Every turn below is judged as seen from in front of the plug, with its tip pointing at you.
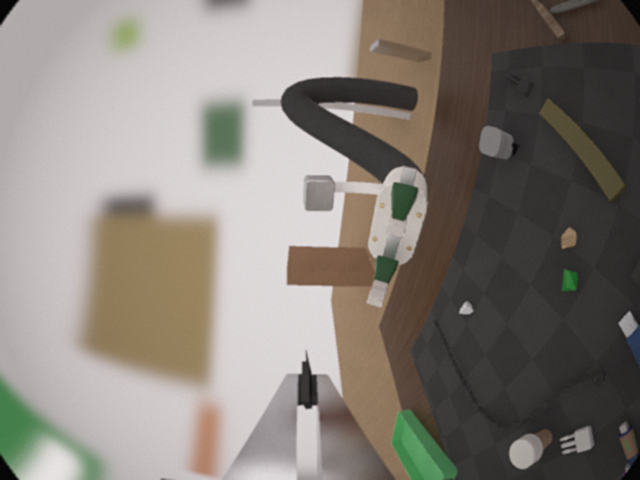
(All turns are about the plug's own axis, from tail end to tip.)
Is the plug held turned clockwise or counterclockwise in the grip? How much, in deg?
Clockwise, 8°
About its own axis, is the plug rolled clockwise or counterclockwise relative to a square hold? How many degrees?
Clockwise, 8°
